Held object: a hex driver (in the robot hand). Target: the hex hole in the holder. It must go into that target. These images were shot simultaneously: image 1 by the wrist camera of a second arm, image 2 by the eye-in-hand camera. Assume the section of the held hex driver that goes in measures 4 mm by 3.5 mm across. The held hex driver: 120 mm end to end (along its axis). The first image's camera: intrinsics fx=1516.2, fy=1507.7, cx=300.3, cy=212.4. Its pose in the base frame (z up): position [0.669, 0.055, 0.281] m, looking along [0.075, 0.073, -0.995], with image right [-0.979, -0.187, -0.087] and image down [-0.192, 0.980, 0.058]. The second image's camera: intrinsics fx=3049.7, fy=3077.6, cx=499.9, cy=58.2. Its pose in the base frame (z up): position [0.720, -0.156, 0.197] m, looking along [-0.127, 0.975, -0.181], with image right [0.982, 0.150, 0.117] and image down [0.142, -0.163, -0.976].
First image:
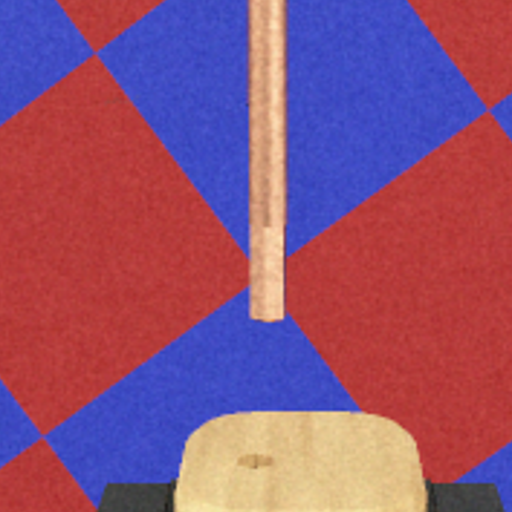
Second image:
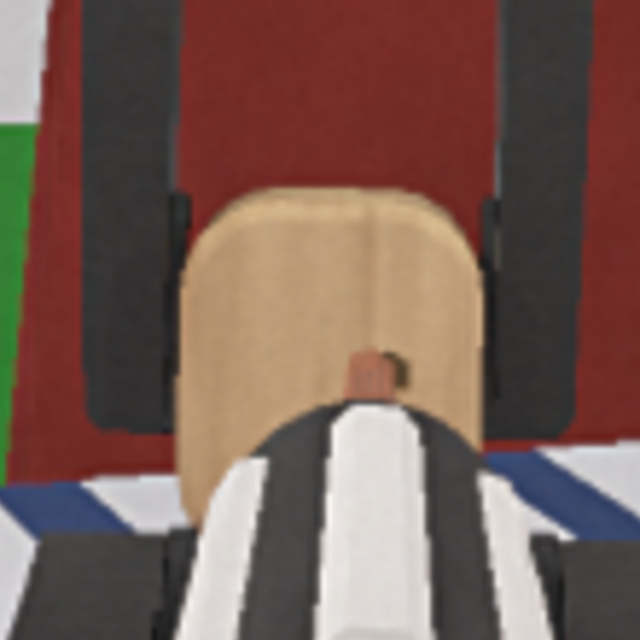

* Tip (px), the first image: (268, 318)
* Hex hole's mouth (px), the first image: (254, 460)
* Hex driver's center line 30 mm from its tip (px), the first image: (267, 27)
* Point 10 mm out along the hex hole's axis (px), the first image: (253, 372)
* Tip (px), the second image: (368, 370)
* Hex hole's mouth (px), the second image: (387, 375)
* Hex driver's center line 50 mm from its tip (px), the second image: (365, 511)
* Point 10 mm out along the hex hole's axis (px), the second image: (388, 392)
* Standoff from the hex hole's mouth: 16.7 mm
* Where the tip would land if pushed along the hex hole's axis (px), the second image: (369, 343)
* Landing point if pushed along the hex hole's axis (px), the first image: (269, 470)
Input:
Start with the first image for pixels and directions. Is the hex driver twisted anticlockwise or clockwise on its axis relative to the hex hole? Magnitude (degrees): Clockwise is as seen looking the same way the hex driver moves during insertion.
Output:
Hard to tell from this view: probably between 24° clockwise and 6° anticlockwise. I'd look again from closer, or from another side.
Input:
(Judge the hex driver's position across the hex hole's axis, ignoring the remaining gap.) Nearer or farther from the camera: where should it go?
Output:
farther
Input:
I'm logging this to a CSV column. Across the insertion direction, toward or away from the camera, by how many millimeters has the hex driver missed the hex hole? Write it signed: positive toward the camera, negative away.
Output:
2.7
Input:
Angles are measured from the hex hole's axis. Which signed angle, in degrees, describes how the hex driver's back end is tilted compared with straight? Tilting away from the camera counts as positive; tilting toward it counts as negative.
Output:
+2°
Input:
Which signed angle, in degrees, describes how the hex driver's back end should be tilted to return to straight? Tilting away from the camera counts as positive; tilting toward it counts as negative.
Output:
-2°
